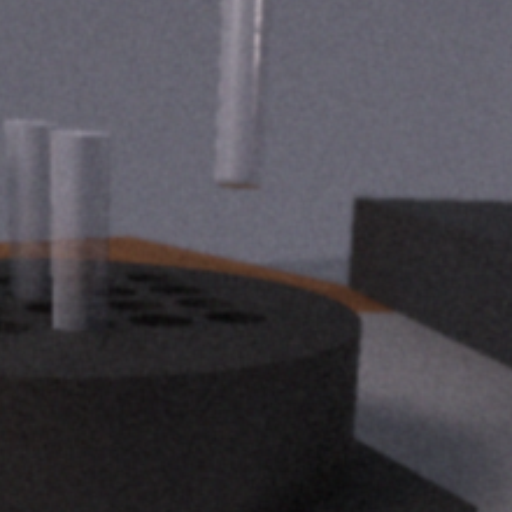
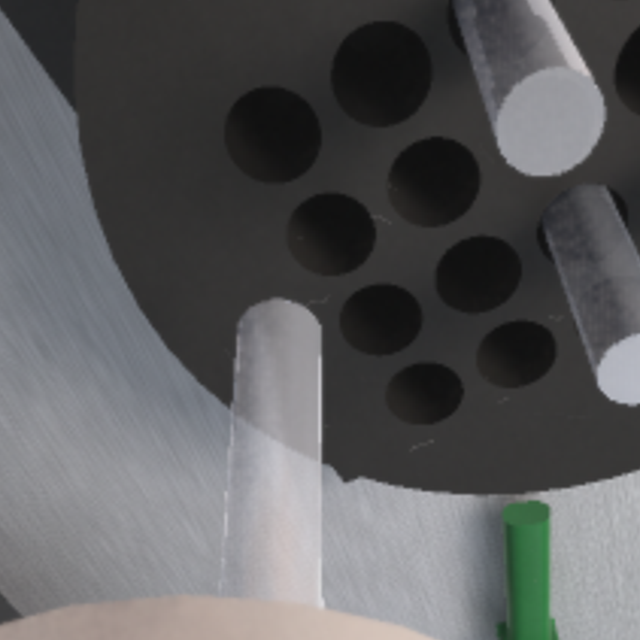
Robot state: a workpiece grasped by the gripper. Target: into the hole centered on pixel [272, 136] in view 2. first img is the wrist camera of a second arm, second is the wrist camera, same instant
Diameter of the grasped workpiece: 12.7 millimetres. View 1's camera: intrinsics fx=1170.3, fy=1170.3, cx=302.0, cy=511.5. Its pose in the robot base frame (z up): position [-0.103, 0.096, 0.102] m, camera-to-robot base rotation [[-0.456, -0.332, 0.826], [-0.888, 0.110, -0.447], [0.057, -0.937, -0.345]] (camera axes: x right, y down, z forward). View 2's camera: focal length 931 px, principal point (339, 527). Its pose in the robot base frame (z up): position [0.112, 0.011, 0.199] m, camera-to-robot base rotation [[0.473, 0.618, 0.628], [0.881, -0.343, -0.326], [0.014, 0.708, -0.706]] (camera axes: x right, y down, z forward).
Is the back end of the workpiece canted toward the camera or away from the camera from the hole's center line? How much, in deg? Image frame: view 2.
9.5° away
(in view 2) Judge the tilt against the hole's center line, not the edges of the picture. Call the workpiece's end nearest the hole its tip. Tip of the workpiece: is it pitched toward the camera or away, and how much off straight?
Toward, 9.5°
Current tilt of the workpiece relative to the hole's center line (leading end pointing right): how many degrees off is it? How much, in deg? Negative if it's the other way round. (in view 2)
-1.2
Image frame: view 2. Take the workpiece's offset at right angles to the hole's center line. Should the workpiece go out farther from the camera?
No
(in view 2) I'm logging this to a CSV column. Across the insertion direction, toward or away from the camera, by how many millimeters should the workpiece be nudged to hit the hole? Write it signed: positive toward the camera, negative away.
17
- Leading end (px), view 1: (239, 186)
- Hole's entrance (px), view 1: (235, 317)
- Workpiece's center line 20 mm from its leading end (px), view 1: (243, 104)
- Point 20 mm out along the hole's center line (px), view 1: (238, 236)
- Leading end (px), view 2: (279, 328)
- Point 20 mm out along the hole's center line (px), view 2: (268, 191)
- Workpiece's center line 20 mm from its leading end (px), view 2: (276, 425)
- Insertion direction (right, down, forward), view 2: [-0.01, -0.71, 0.71]
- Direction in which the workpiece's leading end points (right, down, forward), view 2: [-0.02, -0.82, 0.58]
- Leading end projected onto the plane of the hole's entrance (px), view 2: (284, 232)
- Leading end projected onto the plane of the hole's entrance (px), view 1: (235, 305)
